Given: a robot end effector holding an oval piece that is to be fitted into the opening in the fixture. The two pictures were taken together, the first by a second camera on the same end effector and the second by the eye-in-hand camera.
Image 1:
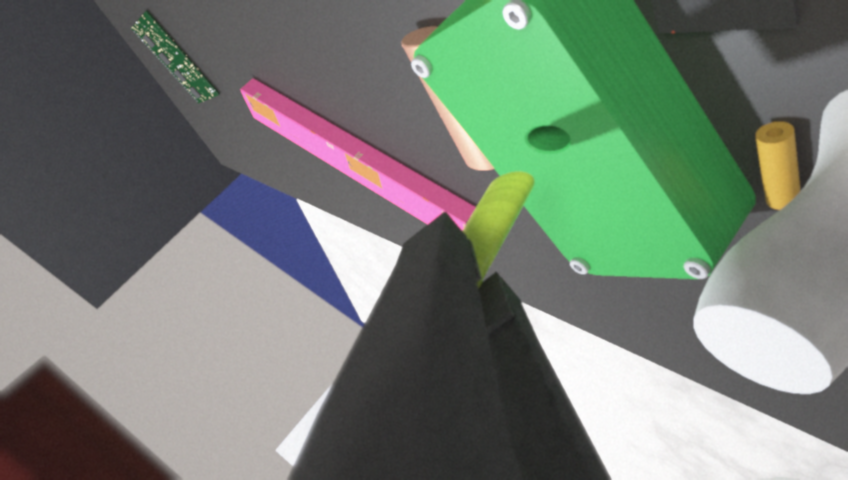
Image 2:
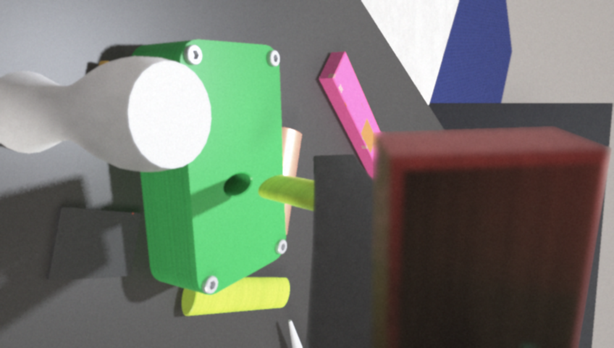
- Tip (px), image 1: (511, 186)
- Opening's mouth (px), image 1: (546, 139)
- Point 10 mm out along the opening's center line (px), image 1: (526, 163)
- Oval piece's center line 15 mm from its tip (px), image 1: (490, 222)
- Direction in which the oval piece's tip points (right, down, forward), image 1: [0.44, -0.68, 0.58]
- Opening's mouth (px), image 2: (238, 184)
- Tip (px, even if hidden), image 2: (275, 186)
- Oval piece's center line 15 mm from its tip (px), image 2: (299, 192)
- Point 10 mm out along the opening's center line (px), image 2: (258, 186)
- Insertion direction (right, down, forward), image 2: [-0.85, -0.08, 0.53]
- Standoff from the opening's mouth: 18.2 mm
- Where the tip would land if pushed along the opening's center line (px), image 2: (239, 182)
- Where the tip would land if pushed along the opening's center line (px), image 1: (547, 142)
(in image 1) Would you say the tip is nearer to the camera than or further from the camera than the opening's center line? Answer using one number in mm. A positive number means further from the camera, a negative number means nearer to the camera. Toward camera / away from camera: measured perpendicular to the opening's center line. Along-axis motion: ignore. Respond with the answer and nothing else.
0.7
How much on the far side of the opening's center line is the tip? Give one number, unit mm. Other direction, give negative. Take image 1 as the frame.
0.7
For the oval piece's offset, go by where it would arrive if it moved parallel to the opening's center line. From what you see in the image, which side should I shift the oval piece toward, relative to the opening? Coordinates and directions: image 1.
The left
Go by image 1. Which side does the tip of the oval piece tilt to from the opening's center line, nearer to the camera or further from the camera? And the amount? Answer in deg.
15° further
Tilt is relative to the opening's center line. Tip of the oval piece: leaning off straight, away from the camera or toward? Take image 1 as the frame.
Away
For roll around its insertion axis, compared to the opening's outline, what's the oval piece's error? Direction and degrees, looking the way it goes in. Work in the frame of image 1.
Counterclockwise 5°
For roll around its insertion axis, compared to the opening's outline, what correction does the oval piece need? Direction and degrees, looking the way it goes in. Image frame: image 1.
Clockwise 5°
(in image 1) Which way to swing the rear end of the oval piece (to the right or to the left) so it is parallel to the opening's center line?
Left
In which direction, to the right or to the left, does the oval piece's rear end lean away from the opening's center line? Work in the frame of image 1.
Right
